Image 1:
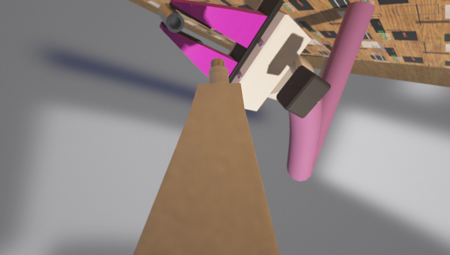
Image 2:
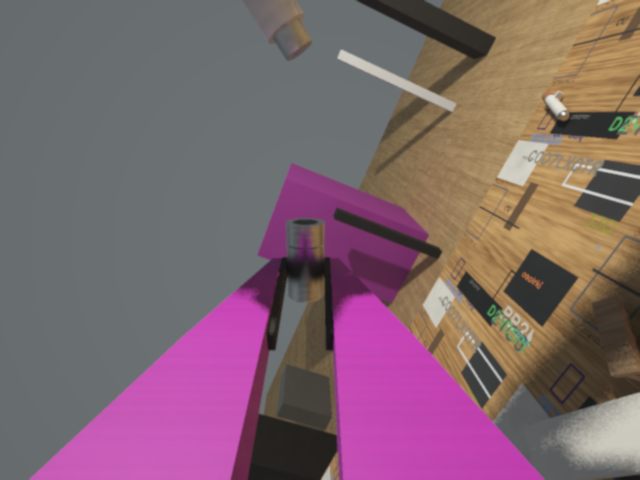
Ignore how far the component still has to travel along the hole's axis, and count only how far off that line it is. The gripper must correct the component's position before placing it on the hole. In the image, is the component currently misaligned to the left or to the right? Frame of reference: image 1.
To the right

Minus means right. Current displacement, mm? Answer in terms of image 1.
-10.1 mm

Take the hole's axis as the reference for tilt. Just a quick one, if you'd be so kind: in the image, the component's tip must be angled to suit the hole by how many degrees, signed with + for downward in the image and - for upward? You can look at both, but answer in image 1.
+28.7°

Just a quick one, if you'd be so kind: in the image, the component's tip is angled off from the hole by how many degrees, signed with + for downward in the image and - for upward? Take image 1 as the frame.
-28.7°

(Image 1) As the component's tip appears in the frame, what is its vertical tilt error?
Tip tilted up

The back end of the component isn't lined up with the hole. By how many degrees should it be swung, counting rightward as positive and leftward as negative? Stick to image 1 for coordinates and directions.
+16.8°

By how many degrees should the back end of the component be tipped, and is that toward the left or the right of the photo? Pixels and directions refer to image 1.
16.8°, toward the right.

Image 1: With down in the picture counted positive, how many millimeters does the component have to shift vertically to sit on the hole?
-7.5 mm

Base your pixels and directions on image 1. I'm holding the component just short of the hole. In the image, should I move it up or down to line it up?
up

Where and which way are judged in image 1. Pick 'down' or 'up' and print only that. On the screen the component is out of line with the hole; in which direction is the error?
down
